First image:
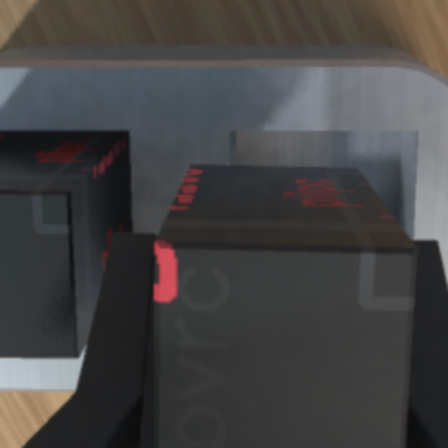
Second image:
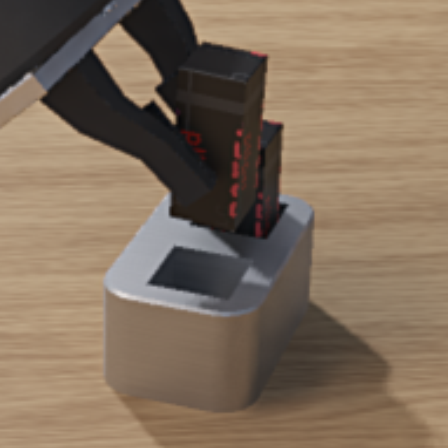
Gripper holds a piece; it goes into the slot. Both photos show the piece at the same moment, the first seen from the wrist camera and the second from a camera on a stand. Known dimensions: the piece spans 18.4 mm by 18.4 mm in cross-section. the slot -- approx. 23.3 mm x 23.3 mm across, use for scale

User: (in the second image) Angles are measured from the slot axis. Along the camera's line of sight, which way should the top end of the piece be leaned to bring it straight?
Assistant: Away from the camera
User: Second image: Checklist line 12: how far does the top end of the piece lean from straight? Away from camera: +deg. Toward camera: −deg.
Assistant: -2.1°
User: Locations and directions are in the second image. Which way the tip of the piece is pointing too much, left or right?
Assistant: It points too much to the left.
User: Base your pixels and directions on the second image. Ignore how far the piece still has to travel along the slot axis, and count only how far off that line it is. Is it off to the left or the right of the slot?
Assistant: right
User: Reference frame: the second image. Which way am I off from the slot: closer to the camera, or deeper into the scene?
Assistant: Deeper into the scene.
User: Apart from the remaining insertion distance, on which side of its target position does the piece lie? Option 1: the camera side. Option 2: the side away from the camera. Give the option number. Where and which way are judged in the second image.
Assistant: 2
